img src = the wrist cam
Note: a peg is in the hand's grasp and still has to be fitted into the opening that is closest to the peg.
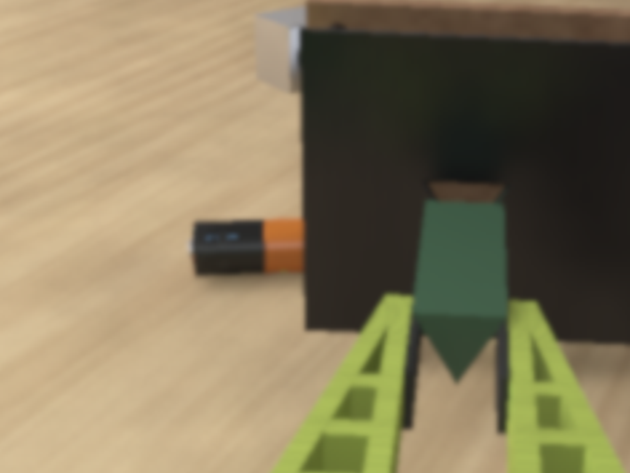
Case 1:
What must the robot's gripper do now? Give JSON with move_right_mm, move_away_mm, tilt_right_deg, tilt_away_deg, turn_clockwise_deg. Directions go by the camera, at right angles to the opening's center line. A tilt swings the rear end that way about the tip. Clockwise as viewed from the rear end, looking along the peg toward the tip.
{"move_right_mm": 0.2, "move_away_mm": 0.2, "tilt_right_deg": 0, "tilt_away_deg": 0, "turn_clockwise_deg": 0}
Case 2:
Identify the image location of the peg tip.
(463, 222)
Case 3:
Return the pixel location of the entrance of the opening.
(465, 206)
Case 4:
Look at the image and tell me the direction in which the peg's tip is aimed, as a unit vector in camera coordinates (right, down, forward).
[0.02, -0.40, 0.92]
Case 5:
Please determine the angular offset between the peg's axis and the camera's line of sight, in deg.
25°
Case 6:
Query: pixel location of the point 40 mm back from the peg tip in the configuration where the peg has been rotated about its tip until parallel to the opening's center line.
(459, 319)
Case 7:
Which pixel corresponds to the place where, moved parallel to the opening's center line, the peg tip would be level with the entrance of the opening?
(464, 205)
